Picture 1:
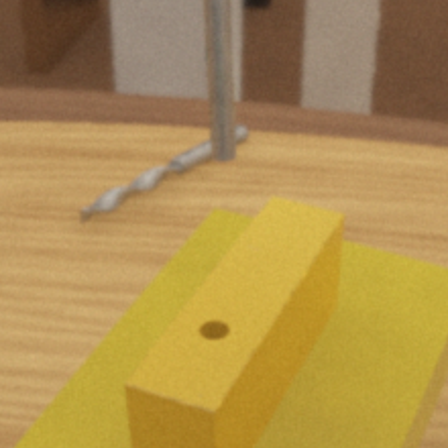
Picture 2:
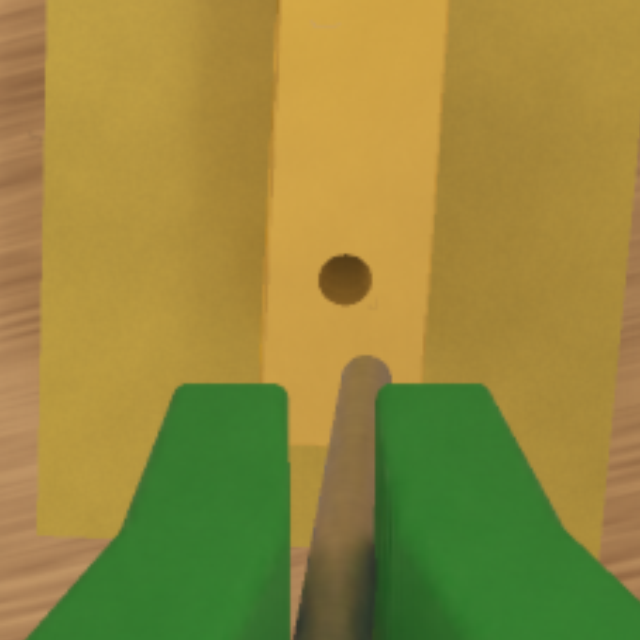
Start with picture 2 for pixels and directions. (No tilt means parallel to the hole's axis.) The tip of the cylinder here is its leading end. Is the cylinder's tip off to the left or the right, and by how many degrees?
The right, 5°
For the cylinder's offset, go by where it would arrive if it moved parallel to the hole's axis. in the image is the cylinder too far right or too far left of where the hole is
too far right
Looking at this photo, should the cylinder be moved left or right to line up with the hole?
It should be moved left.
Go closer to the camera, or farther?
Farther.
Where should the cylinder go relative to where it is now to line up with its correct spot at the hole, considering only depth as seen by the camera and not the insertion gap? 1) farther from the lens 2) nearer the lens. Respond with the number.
1
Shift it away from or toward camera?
Away
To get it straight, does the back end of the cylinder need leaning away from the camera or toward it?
Away from the camera
